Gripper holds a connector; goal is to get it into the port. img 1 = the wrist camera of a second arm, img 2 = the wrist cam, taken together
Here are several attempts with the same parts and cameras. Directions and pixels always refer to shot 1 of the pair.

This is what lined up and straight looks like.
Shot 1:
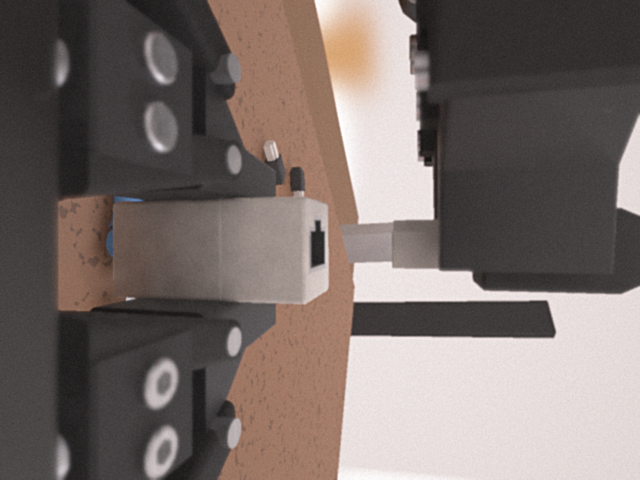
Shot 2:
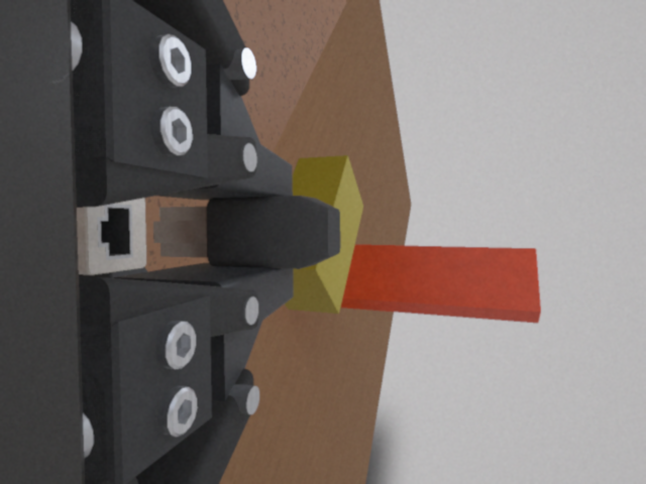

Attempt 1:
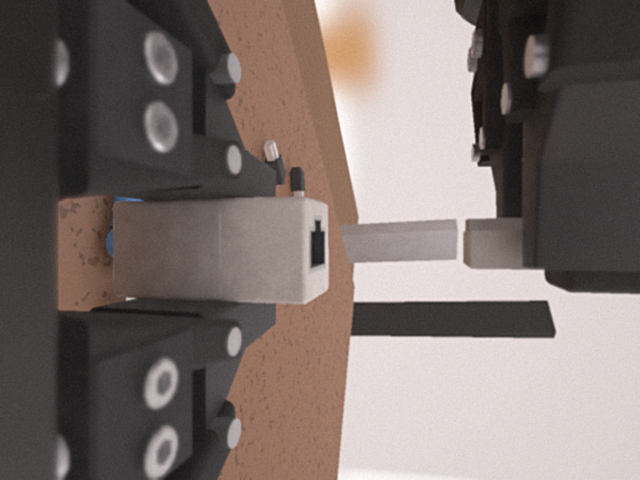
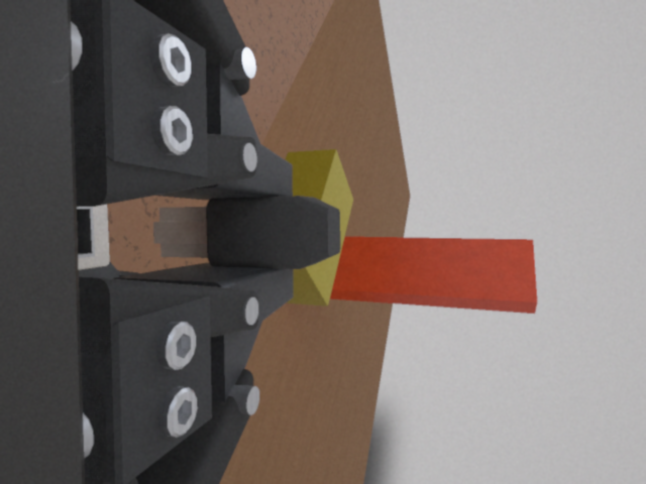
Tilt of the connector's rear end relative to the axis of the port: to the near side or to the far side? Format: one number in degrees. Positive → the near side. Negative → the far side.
0

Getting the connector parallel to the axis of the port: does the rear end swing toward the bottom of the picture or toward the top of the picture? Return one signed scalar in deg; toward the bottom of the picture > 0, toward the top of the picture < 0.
0

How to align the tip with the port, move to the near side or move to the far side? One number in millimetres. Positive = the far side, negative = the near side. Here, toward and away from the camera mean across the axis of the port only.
0.0
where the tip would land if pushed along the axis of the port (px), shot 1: (318, 248)

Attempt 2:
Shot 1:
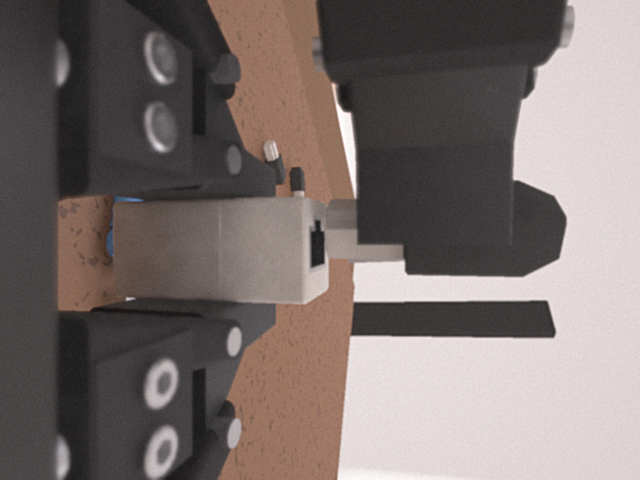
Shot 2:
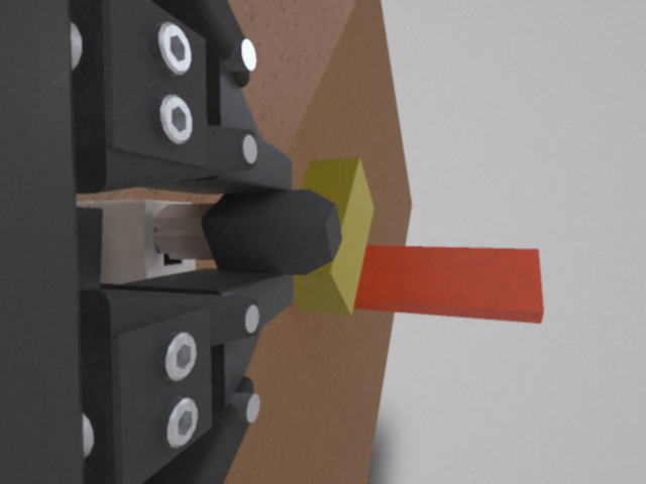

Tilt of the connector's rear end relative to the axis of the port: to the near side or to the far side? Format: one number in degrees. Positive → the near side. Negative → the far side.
0

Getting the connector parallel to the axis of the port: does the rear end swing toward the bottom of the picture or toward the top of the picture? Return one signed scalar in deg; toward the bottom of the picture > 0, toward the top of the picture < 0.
0

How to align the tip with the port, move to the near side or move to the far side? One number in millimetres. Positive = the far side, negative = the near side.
-2.4
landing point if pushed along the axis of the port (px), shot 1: (320, 228)

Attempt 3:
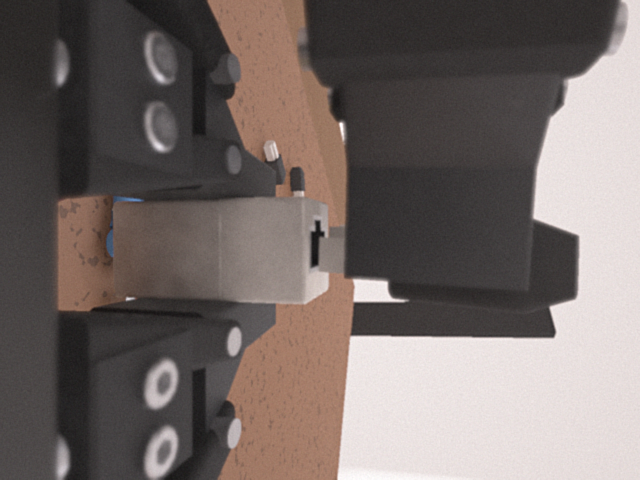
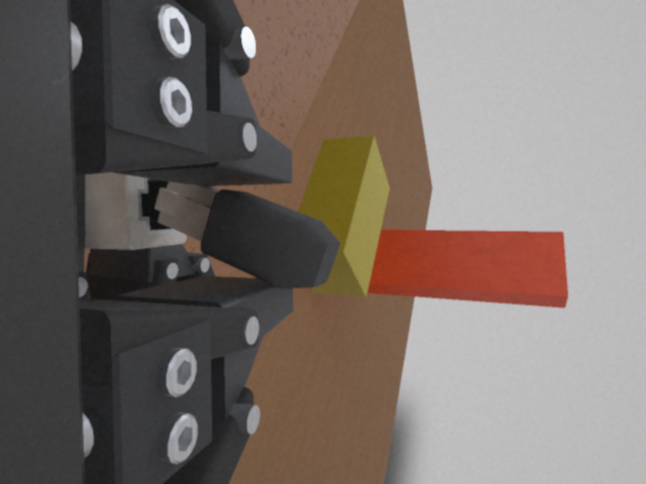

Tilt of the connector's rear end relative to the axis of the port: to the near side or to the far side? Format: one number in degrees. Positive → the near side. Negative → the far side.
+20

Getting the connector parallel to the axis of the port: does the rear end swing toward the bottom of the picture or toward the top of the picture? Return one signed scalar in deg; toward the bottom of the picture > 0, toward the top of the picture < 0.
-2

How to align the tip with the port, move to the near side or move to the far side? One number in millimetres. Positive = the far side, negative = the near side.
-1.4
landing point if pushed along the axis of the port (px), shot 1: (319, 254)

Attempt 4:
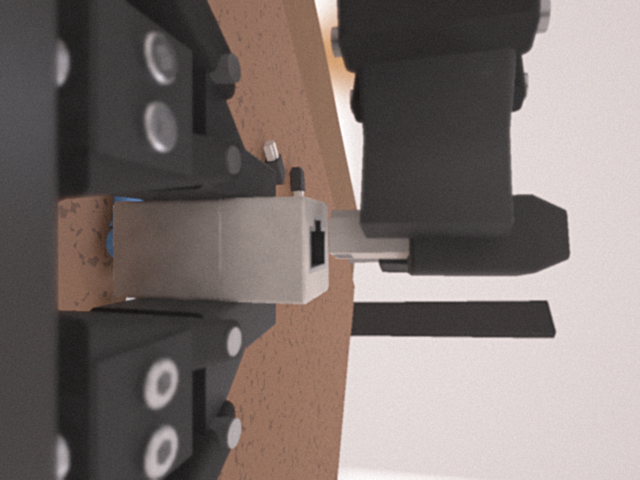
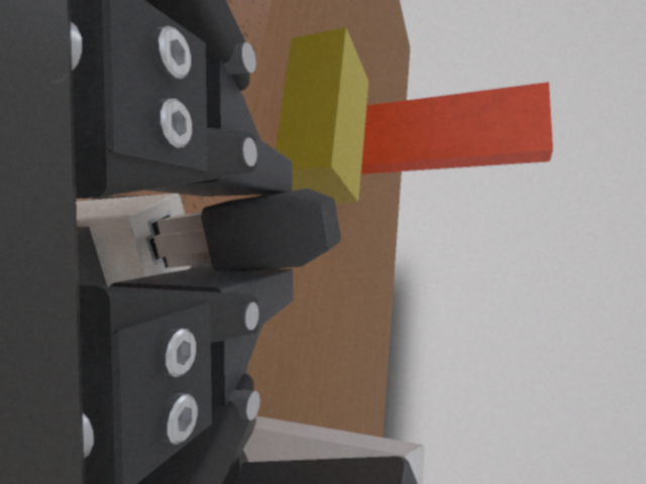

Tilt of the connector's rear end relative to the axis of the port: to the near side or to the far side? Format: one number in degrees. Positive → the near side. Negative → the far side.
-4

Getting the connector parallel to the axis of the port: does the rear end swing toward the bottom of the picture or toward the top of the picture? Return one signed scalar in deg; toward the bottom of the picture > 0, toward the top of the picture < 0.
+1

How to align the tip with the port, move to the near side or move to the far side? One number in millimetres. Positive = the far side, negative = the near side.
-0.6
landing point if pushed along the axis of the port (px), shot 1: (318, 239)

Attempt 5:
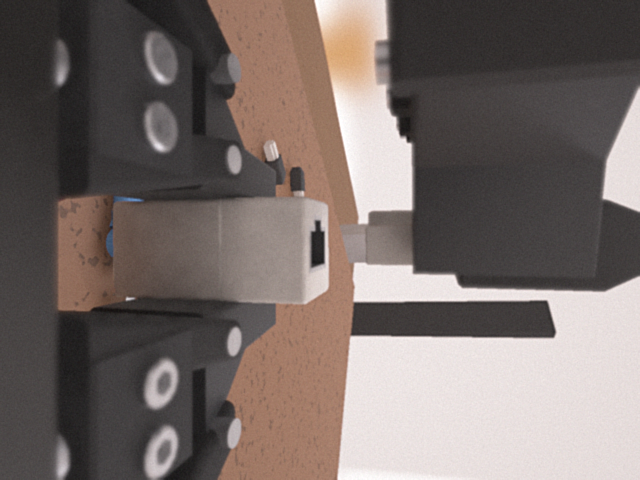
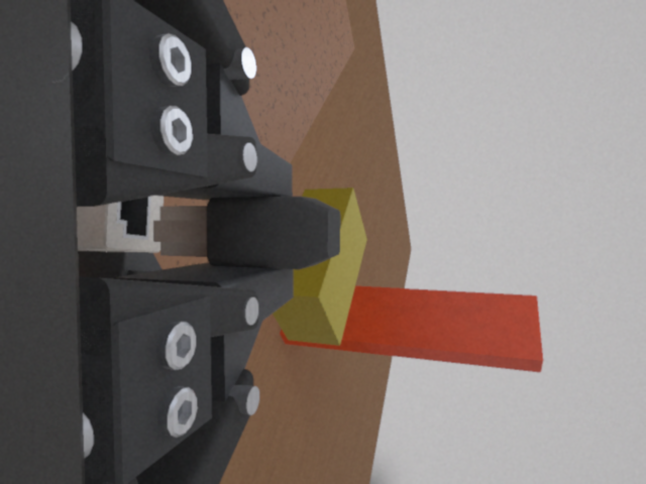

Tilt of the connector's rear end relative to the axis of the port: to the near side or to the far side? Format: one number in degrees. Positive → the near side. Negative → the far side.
+1

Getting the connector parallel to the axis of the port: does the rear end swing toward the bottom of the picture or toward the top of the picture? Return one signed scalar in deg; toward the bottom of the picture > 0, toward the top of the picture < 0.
0

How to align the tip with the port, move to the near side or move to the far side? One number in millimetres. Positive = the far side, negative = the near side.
+5.0
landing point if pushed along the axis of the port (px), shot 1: (311, 241)
